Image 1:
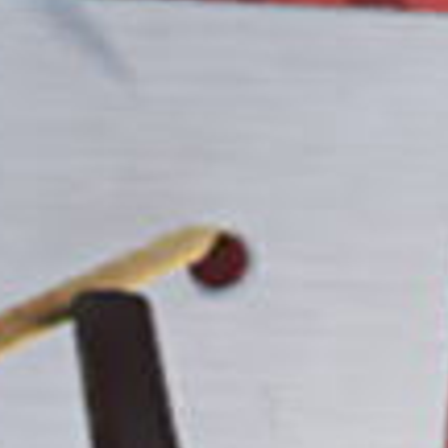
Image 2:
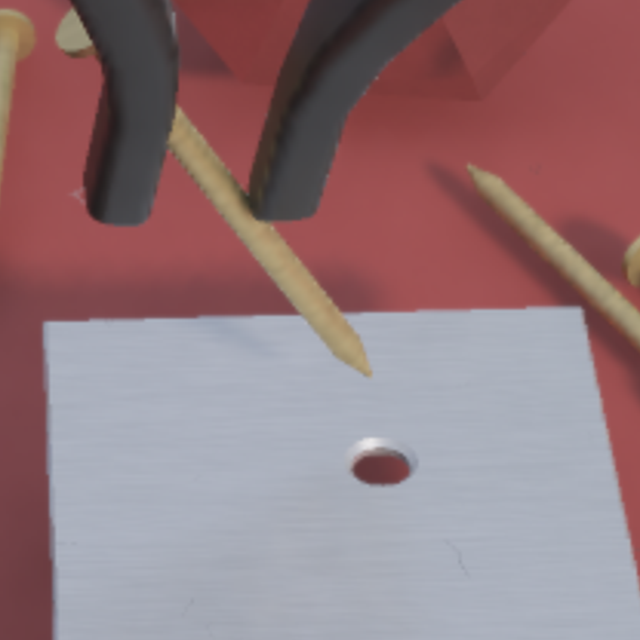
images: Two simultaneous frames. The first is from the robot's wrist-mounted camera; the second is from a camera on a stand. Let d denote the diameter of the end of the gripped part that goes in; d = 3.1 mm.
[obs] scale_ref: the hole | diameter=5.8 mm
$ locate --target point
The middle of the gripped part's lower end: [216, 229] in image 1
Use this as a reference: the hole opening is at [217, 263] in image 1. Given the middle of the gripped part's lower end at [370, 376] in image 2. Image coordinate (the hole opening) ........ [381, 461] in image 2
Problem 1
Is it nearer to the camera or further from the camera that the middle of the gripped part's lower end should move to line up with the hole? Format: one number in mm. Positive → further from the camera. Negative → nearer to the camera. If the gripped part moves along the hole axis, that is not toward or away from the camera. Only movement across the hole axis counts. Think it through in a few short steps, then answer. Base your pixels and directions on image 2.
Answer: Image 2: tip at [370, 376], hole at [381, 461]
Image 1: tip at [216, 229], hole at [217, 263]
Let g be the gap along the axis, d the offset away from image 2's camera, and s the offset to the right in image 2
s ≈ -1.4 mm
In image 2 it looks 8.2 mm out along the axis: 0.76 g + 0.66 d = 8.2
In image 1 it looks -2.9 mm out along the axis: 0.28 g - 0.89 d + 0.36 s = -2.9
Solving: g = 6.6 mm, d = 4.8 mm
Answer: -4.8
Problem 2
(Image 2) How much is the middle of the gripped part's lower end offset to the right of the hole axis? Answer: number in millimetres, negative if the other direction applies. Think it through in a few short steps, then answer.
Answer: Tip at [370, 376], hole at [381, 461]
Gap along the axis ≈ 6.6 mm
Pushed straight in, it lands at [368, 428]
Its miss has a component of 14.0 px to the left
Scale that way ≈ 10.32 px/mm
Offset = 14.0 / 10.32 = 1.4 mm
Answer: -1.4
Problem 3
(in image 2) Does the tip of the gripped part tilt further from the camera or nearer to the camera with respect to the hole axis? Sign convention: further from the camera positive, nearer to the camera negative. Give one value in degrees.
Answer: 7
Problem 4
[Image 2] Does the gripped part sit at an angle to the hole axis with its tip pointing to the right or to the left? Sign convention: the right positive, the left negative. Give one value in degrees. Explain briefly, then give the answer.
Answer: Tip at [370, 376]
30 mm back along its center line: [210, 174]
If it were straight, that would be at [382, 122]
The difference has a component of 169.6 px to the left
At about 11.04 px/mm, that's 169.6 / 11.04 = 15.4 mm
Its tail end leans asin(15.4 / 30) = 31° that way, so its tip points to the right
Answer: 31
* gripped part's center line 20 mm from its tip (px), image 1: [94, 288]
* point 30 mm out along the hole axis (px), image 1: [239, 370]
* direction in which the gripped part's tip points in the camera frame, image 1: [0.52, -0.32, 0.79]
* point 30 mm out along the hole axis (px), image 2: [393, 213]
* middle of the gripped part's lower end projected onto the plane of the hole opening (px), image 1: [212, 210]
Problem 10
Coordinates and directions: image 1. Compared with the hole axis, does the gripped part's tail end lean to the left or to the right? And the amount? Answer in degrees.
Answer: 31° left
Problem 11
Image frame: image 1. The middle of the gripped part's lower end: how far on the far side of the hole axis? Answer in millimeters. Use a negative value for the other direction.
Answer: -4.9
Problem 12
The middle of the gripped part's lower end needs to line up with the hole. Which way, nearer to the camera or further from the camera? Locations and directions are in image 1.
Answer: further
